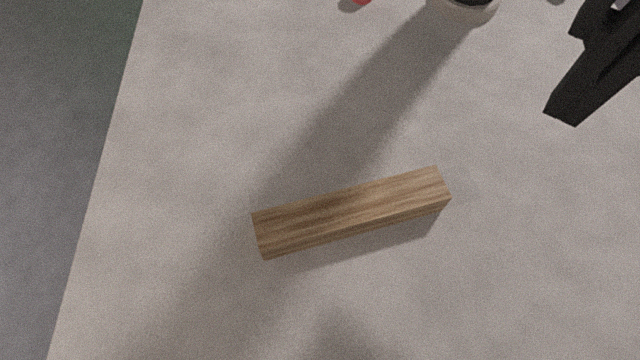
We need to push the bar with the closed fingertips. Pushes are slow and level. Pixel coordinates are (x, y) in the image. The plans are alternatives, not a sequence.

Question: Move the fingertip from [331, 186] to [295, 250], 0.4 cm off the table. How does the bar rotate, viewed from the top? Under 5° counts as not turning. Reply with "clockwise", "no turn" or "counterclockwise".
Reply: counterclockwise

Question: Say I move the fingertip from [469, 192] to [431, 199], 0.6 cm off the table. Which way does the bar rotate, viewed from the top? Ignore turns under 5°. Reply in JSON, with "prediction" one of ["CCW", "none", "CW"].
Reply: {"prediction": "none"}

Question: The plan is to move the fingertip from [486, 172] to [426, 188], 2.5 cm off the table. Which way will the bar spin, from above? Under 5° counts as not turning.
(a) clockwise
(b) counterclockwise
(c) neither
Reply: c

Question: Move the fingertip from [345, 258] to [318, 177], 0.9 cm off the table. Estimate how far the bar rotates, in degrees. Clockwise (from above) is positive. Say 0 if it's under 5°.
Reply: 44

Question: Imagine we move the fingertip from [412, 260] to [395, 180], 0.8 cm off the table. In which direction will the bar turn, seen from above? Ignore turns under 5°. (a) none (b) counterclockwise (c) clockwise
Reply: b

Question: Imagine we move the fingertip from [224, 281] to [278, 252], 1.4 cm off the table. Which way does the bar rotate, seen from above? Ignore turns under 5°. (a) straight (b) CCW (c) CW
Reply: a

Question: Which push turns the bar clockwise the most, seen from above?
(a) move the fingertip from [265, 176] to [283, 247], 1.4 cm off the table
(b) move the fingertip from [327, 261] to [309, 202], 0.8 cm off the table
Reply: (b)
